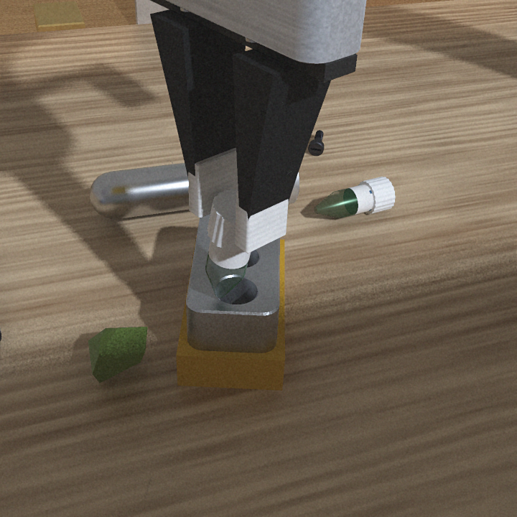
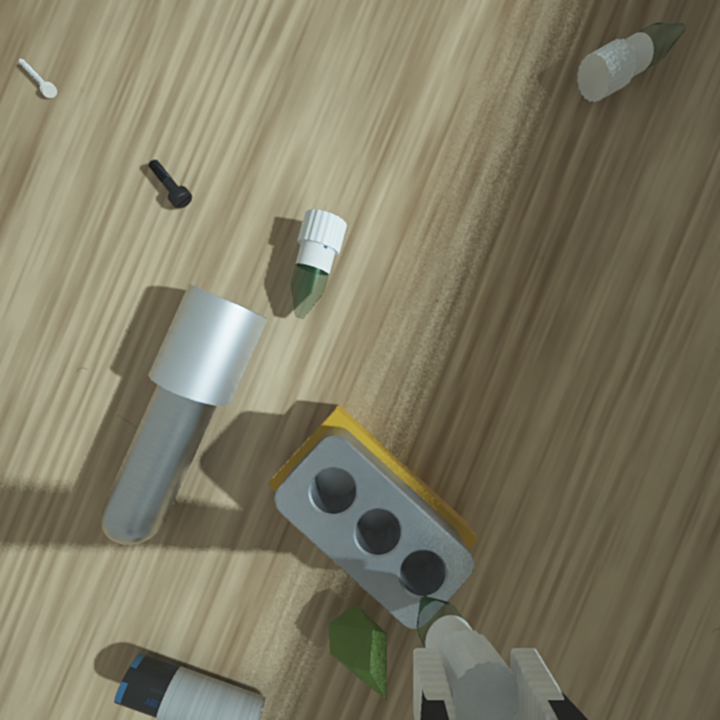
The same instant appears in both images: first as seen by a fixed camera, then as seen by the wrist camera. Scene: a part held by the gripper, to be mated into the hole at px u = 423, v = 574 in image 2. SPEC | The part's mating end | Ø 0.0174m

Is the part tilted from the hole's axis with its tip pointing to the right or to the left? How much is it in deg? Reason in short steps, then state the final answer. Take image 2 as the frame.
Tip at (424, 601)
50 mm back along its center line: (482, 695)
If it were straight, that would be at (452, 706)
The difference has a component of 32.2 px to the right
At about 3.45 px/mm, that's 32.2 / 3.45 = 9.3 mm
Its tail end leans asin(9.3 / 50) = 11° that way, so its tip points to the left
Answer: 11° left
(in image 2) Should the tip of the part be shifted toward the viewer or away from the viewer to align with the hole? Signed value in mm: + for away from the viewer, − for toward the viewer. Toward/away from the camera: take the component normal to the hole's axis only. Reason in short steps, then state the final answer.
Image 2: tip at (424, 601), hole at (423, 574)
Image 1: tip at (219, 294), hole at (236, 289)
Let g be the gap along the axis, d the offset away from image 2's camera, and s the offset to the right in image 2
s ≈ -2.4 mm
In image 2 it looks 9.6 mm out along the axis: 0.49 g + 0.87 d + 0.01 s = 9.6
In image 1 it looks -2.5 mm out along the axis: 0.76 g - 0.54 d - 0.36 s = -2.5
Solving: g = 2.5 mm, d = 9.7 mm
Answer: -9.7
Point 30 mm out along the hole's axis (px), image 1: (237, 236)
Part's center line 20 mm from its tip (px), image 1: (226, 263)
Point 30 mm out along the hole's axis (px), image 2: (436, 620)
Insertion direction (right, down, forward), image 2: [0.00, 0.00, 1.00]
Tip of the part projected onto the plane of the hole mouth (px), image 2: (423, 597)
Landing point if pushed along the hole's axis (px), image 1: (219, 298)
